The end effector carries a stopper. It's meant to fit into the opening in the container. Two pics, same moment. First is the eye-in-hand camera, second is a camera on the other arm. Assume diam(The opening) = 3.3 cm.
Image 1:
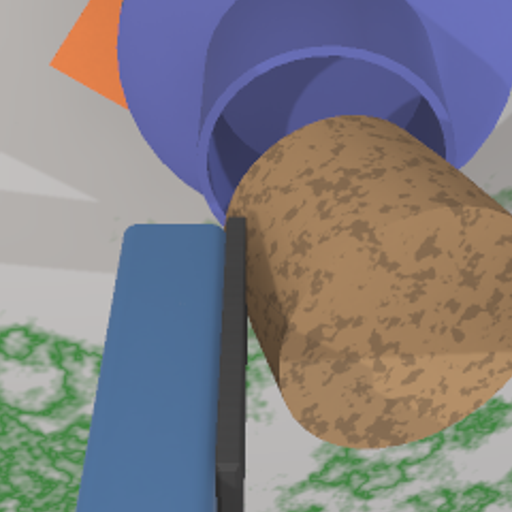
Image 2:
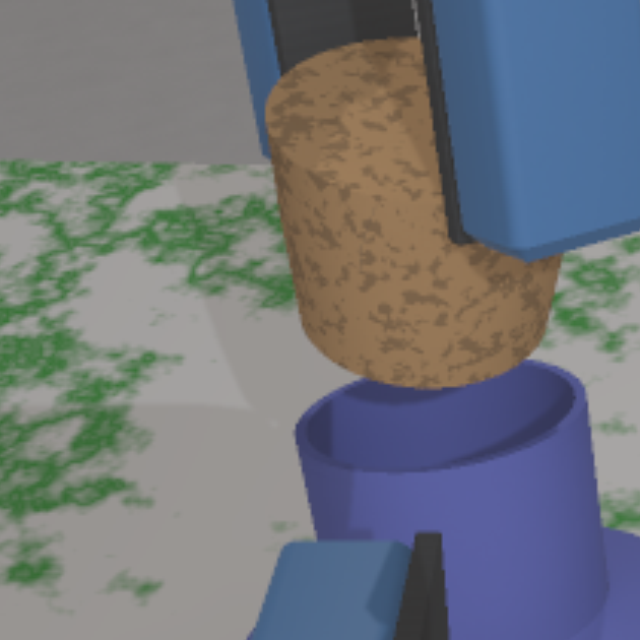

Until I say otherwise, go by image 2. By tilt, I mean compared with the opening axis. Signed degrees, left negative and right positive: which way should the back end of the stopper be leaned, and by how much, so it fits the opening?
-8°
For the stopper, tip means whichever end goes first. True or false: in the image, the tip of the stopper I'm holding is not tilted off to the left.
False
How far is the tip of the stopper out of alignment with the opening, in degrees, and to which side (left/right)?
8 degrees, left
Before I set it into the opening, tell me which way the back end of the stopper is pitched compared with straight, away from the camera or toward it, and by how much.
Toward the camera by 19°
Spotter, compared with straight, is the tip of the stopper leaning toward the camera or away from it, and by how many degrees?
Away from the camera, 19°
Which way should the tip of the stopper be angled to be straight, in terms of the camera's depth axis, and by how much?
Toward the camera, 19°
